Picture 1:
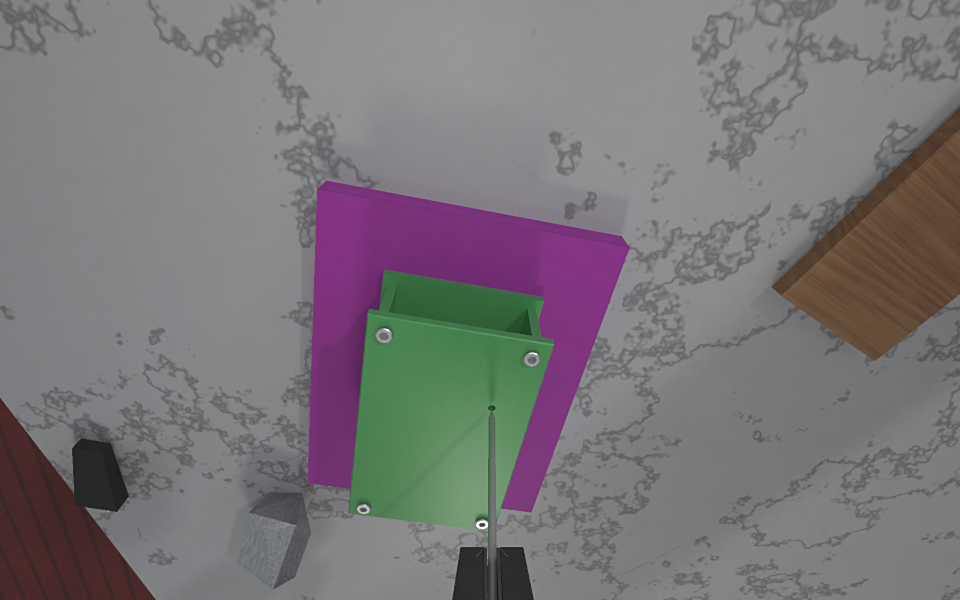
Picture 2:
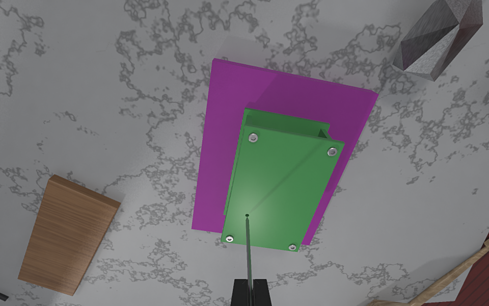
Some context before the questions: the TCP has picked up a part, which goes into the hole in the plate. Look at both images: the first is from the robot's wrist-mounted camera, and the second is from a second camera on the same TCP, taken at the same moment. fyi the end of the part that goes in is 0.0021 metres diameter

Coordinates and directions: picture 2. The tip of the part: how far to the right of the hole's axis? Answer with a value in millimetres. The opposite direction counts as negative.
0.0

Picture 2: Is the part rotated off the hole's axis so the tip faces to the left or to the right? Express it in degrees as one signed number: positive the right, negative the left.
-1.1

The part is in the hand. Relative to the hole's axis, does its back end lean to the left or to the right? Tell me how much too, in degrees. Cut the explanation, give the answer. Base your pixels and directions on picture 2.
1.1° right

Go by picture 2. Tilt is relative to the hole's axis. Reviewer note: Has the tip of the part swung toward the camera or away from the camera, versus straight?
The tip has swung 2.9° away from the camera.

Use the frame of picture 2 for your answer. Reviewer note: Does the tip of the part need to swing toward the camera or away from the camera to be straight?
The tip needs to swing 2.9° toward the camera.

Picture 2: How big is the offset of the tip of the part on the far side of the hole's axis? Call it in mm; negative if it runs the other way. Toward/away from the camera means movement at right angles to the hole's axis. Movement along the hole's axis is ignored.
0.1
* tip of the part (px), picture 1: [491, 410]
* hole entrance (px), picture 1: [491, 408]
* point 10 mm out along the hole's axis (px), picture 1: [492, 430]
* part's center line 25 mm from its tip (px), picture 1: [492, 477]
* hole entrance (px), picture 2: [247, 215]
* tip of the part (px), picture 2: [247, 216]
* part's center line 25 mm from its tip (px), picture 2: [248, 248]
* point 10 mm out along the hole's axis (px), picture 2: [247, 227]
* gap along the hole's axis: 1.3 mm
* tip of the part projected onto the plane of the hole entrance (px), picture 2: [247, 215]
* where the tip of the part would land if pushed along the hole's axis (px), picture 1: [491, 408]
